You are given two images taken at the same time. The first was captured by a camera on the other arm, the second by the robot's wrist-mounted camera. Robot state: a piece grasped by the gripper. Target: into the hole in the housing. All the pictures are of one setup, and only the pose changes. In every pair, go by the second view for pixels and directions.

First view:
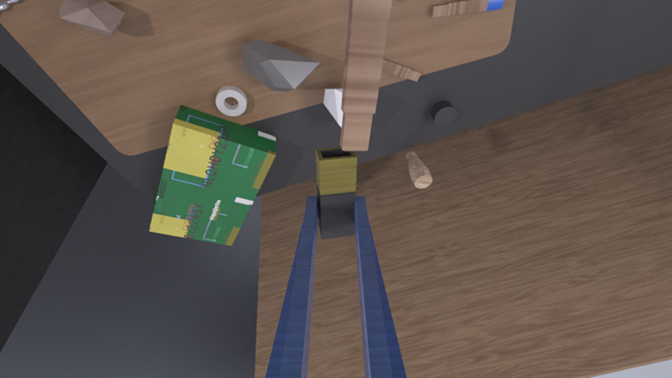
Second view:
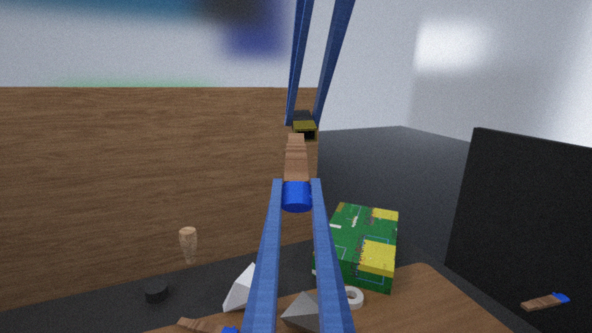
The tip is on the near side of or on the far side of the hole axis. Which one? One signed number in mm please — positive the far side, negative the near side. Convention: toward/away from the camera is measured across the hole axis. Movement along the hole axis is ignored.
-2

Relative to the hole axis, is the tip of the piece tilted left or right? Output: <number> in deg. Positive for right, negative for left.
6.1

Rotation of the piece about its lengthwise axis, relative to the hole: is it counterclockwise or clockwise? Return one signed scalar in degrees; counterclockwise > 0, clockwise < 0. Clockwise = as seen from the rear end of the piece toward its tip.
-1.6

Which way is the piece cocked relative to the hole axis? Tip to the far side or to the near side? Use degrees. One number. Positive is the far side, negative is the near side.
-1.9

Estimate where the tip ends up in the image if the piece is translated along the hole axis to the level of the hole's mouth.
(295, 135)

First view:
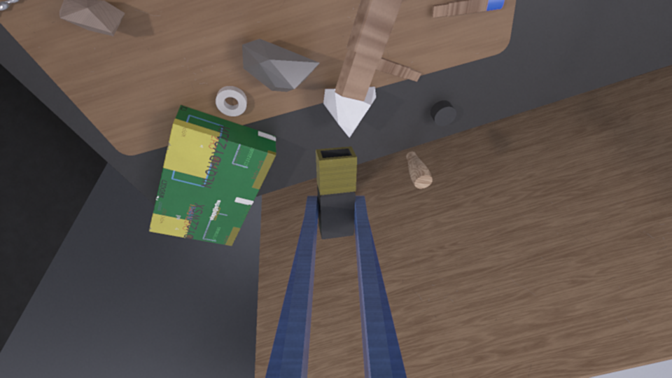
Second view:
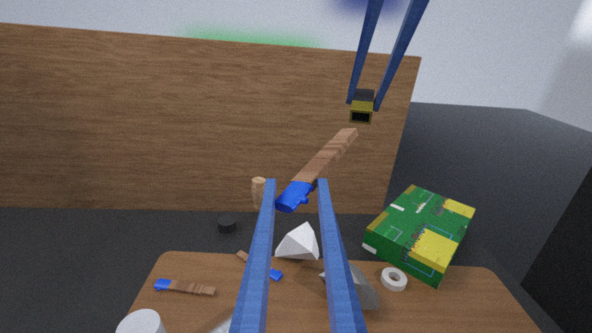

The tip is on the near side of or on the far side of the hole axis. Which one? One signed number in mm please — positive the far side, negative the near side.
0

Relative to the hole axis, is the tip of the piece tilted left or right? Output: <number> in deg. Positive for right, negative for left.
19.2

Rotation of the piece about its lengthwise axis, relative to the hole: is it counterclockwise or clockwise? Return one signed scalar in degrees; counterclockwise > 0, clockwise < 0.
20.7

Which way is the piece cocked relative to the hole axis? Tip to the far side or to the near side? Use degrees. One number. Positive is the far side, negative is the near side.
-6.6

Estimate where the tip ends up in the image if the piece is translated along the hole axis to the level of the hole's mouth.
(353, 116)

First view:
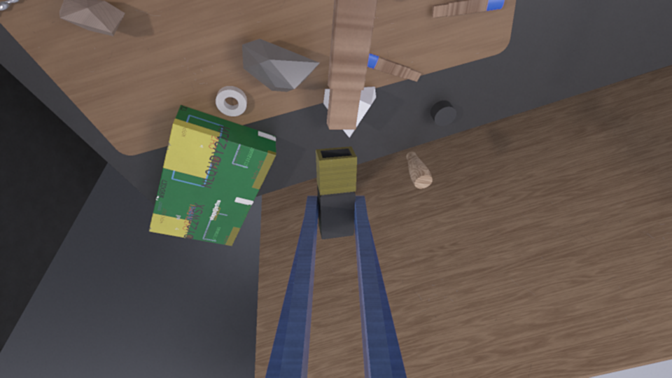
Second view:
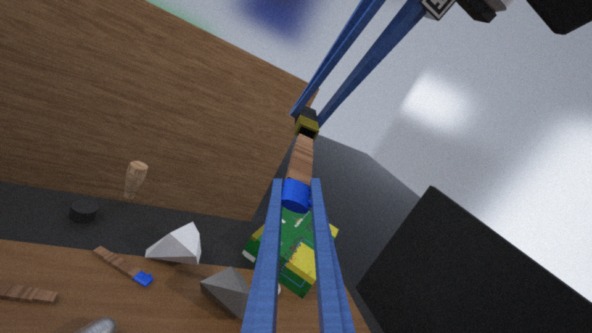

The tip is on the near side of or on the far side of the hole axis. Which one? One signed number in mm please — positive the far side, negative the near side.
-1

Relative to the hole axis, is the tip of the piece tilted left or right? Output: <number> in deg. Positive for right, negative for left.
5.4

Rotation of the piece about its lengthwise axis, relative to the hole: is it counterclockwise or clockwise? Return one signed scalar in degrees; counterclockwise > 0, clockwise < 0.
0.3

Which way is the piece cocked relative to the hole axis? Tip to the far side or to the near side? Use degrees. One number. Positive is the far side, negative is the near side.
2.6

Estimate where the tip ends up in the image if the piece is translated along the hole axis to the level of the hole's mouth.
(304, 132)

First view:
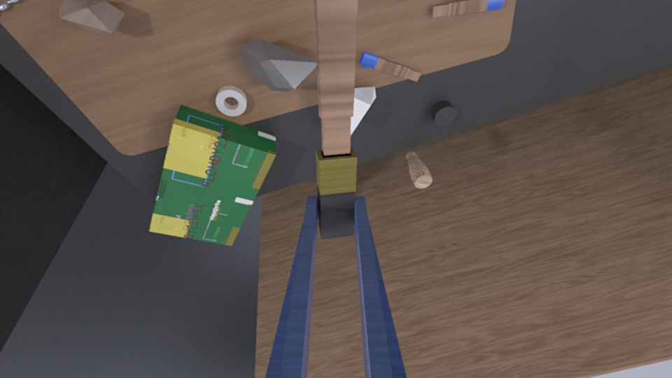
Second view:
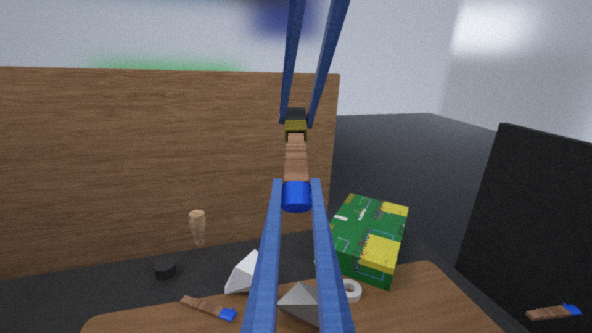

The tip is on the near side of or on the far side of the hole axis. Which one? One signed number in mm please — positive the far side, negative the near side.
0

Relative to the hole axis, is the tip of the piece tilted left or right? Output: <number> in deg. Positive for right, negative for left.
0.0

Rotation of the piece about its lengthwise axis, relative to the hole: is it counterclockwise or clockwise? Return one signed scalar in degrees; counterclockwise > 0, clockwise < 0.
0.0

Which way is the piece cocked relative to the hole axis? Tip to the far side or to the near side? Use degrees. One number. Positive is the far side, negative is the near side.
0.0

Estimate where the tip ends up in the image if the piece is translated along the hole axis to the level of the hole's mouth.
(296, 135)

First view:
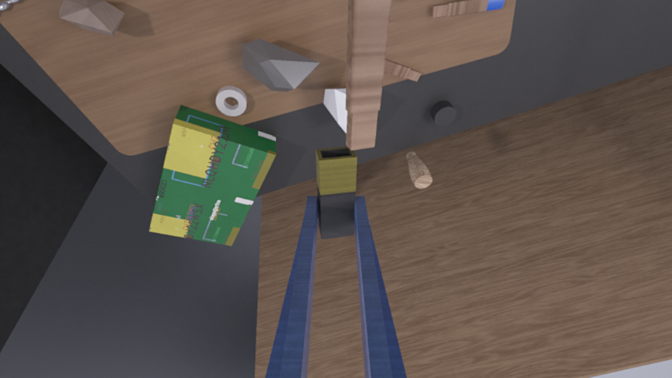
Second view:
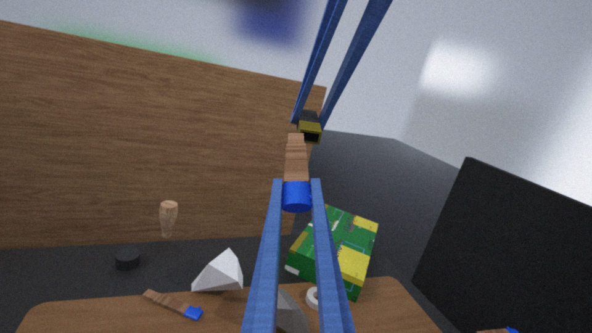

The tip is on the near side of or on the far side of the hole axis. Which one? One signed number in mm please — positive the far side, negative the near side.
-3

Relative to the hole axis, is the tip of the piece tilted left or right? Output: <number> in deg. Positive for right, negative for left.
2.0

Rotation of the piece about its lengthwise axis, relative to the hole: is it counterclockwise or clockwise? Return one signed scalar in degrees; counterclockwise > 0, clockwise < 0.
10.6

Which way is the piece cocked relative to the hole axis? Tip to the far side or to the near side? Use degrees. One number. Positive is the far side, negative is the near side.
-1.1

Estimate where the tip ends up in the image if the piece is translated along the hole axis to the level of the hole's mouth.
(295, 135)

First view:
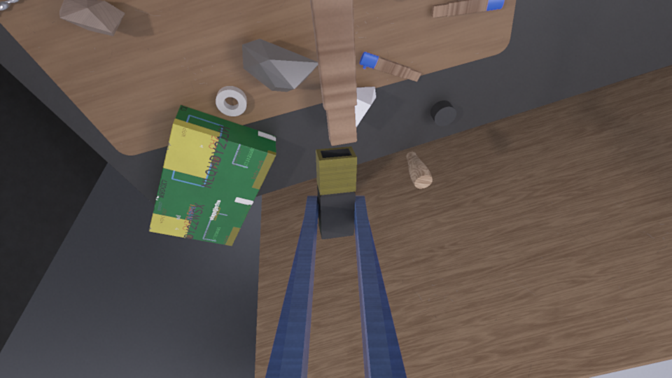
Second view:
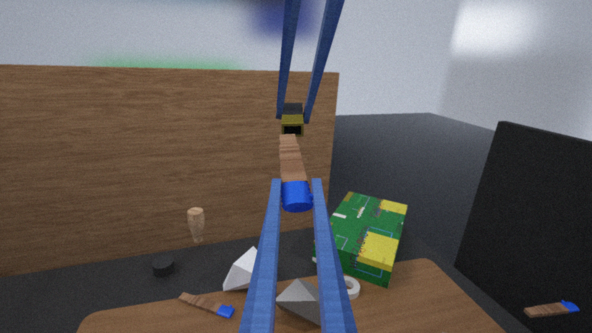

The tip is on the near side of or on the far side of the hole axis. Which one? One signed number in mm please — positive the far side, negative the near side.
4

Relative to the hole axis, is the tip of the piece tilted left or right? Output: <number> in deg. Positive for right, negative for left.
-5.1

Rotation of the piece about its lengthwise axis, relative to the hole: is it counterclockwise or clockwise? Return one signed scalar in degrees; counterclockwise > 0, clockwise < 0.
0.0

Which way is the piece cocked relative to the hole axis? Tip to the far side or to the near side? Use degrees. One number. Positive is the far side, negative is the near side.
0.9

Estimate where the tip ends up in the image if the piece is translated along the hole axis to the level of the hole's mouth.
(287, 135)
